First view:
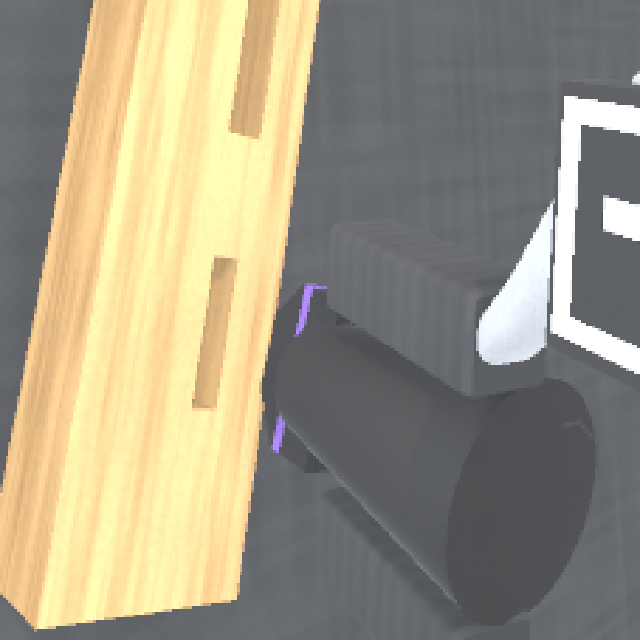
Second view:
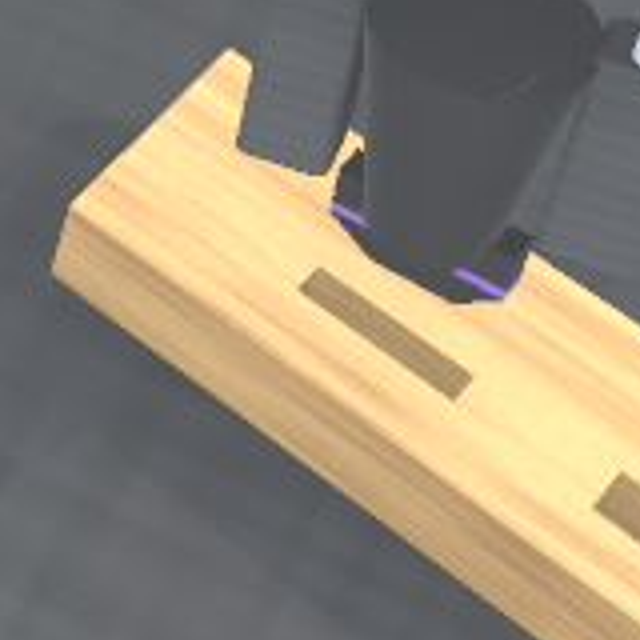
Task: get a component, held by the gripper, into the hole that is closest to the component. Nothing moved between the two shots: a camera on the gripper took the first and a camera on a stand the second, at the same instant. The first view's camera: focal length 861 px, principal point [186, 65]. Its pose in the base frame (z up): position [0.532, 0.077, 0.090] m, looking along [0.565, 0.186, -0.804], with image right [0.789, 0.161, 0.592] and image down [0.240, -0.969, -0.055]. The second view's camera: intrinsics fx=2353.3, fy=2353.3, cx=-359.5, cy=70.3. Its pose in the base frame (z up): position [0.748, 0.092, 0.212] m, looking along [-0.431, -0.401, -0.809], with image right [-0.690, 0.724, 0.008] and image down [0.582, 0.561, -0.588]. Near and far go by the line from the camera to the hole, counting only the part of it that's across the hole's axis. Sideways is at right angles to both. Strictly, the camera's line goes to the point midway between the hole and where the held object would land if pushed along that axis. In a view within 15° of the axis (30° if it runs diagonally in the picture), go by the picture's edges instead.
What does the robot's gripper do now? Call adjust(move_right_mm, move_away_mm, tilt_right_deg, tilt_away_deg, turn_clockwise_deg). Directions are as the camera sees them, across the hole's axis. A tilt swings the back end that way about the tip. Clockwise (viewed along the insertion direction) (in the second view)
adjust(0.0, 0.0, 8, -5, 2)
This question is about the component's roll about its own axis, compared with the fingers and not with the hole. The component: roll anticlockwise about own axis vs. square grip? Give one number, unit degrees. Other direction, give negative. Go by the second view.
-12.5
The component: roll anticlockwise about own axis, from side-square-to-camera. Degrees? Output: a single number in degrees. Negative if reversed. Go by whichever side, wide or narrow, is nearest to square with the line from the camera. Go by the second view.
-17.6
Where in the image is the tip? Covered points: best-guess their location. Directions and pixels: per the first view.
[273, 349]
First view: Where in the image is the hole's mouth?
[215, 331]
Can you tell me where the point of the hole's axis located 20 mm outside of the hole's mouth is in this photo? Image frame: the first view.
[327, 366]
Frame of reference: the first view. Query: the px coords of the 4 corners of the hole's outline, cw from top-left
[214, 255], [238, 259], [216, 408], [191, 408]
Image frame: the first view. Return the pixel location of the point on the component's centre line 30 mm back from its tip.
[475, 470]
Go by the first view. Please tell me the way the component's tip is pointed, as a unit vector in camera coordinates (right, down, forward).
[-0.51, -0.08, 0.85]
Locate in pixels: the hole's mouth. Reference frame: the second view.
[384, 332]
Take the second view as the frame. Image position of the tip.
[414, 276]
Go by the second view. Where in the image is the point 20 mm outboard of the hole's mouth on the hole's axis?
[439, 228]
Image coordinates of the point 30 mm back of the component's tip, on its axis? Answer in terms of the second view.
[472, 64]
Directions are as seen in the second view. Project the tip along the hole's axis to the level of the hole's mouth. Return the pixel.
[385, 332]
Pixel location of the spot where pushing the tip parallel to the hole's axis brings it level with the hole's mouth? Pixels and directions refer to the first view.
[215, 331]
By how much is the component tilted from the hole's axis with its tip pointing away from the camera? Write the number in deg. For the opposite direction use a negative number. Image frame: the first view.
+2.0
